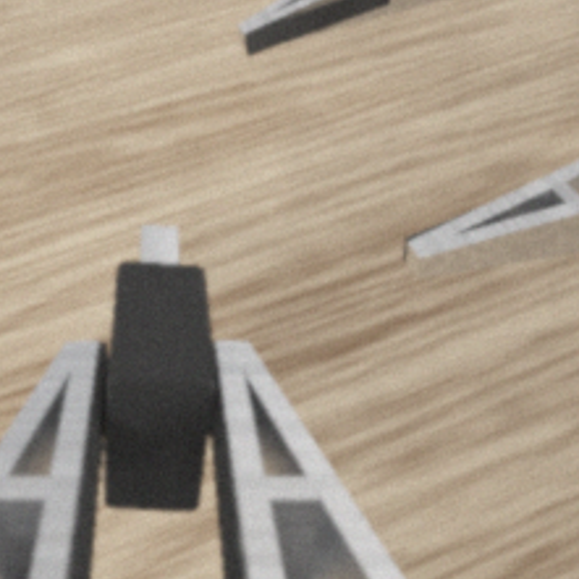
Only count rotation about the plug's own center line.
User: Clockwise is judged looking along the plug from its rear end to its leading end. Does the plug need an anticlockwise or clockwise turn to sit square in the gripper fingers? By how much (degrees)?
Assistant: Anticlockwise, 4.3°
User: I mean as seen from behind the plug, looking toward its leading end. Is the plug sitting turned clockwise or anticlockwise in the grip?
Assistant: Clockwise
